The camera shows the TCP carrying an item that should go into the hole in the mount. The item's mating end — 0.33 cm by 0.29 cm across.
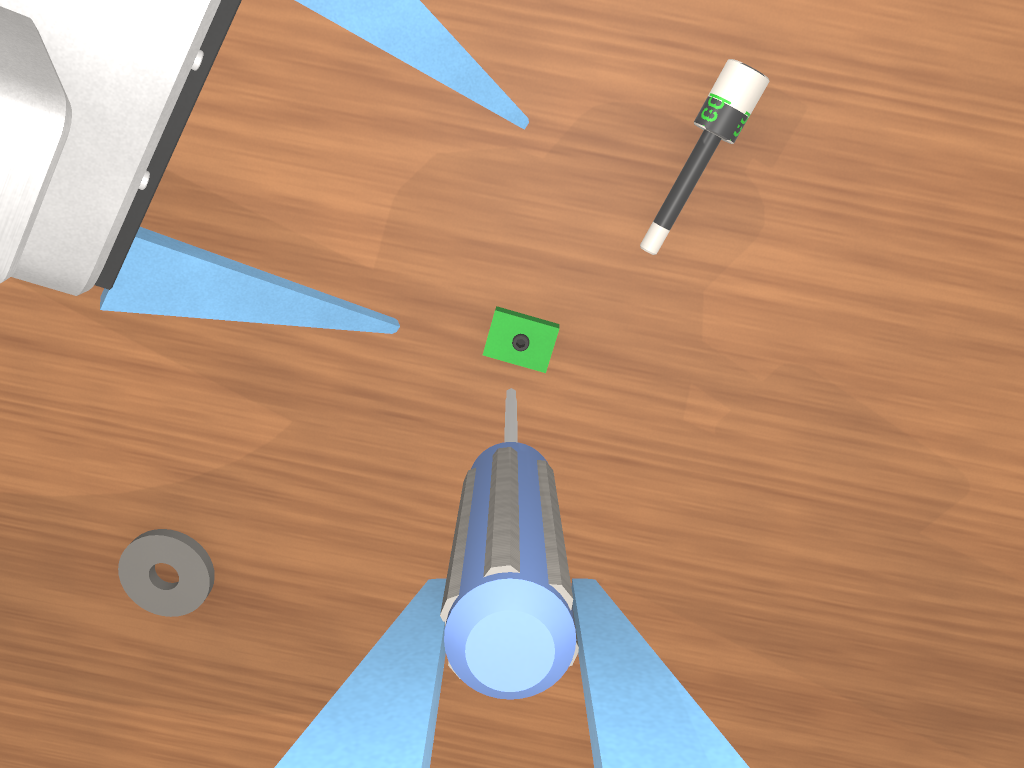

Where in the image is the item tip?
(511, 393)

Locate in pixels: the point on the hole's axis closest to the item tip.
(512, 390)

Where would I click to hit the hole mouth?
(520, 343)

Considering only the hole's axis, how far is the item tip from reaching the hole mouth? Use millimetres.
54.6 mm

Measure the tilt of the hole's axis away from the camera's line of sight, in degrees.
16

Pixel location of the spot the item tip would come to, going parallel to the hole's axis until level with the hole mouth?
(519, 345)

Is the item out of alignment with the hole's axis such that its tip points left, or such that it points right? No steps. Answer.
Left

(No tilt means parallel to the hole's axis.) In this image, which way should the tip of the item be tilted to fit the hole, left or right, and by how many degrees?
Right, 2 degrees

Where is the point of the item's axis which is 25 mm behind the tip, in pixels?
(511, 412)

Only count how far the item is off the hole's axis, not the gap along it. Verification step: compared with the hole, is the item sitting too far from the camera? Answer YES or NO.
YES

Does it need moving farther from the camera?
No.

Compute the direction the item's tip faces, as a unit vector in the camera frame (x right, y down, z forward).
[0.00, -0.21, 0.98]

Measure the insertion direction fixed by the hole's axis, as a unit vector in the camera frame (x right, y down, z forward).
[0.06, -0.31, 0.95]

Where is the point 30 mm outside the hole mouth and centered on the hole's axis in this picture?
(516, 367)

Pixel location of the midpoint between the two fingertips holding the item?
(511, 590)

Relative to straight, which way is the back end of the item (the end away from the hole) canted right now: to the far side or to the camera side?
Camera side

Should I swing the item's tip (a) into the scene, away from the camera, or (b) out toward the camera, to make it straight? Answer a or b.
b
